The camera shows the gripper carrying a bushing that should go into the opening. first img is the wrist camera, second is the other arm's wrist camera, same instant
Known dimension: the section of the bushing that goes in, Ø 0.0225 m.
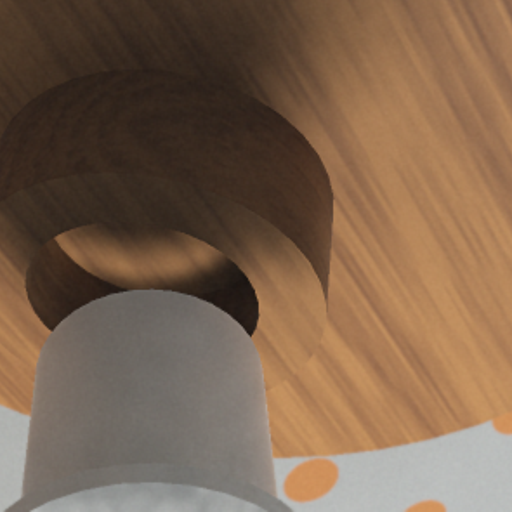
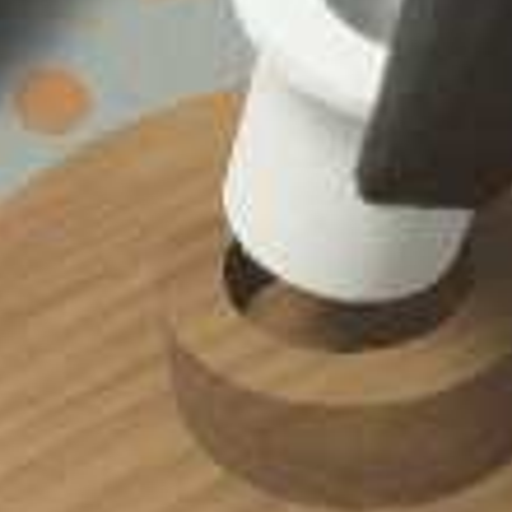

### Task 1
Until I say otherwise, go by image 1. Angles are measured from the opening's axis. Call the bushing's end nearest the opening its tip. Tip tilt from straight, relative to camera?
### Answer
16° away from the camera.
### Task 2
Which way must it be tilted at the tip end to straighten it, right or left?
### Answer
right
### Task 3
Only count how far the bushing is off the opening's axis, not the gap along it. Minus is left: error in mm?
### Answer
2 mm
